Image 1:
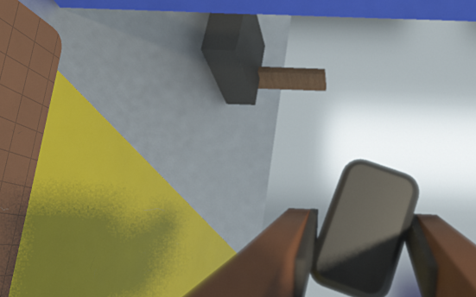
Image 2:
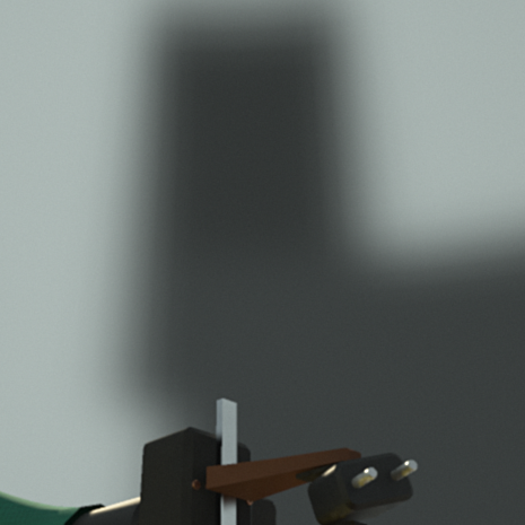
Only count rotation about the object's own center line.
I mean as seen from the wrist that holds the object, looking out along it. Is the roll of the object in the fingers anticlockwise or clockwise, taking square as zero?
clockwise
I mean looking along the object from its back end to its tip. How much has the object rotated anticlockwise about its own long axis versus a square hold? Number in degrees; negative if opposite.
-17
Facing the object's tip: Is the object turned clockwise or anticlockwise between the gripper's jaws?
anticlockwise
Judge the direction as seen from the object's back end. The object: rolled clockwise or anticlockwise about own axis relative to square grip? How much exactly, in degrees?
clockwise, 17 degrees
